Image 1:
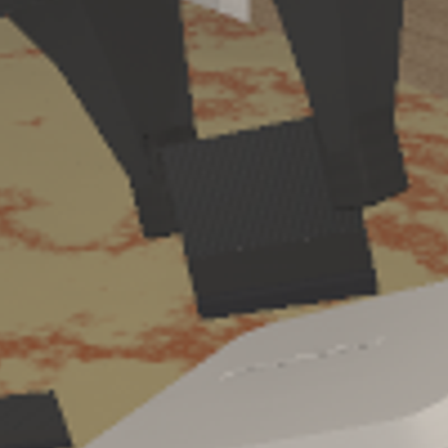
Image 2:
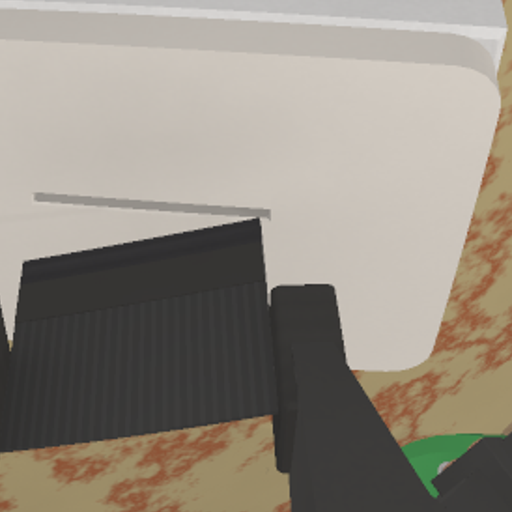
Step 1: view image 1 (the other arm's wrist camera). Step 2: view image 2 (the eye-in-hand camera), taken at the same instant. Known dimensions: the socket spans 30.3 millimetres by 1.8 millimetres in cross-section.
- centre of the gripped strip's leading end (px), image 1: [288, 307]
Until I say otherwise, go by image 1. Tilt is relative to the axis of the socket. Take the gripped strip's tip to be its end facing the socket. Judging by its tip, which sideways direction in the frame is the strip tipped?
Left
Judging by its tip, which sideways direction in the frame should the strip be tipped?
Right
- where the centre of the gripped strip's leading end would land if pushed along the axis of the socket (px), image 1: [306, 353]
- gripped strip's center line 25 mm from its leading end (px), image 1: [251, 146]
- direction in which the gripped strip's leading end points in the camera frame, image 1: [0.25, 0.95, 0.17]
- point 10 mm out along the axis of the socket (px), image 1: [275, 298]
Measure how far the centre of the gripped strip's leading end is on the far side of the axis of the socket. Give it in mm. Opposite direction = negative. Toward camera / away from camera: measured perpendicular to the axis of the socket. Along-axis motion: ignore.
1.7
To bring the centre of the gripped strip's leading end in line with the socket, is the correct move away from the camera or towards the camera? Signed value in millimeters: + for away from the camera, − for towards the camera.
-1.7
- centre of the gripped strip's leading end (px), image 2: [139, 243]
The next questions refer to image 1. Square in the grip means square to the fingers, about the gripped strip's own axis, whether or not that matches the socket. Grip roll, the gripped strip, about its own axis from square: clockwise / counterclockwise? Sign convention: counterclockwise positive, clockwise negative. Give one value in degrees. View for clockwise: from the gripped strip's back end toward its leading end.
13
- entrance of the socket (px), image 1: [299, 358]
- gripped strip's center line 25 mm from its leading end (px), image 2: [134, 413]
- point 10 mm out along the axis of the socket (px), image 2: [137, 268]
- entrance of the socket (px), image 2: [149, 207]
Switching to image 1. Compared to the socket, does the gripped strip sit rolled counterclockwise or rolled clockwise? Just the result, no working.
counterclockwise
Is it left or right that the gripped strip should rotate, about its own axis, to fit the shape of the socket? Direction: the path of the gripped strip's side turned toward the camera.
left
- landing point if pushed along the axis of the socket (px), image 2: [148, 196]
